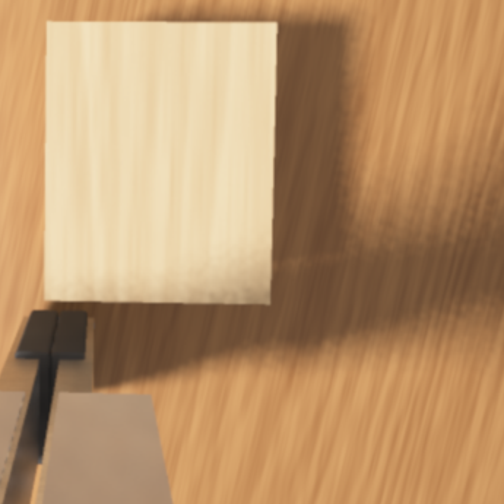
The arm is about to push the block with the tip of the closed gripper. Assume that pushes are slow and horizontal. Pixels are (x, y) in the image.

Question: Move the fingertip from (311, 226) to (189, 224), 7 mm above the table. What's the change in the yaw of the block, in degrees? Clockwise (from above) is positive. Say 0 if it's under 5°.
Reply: 13
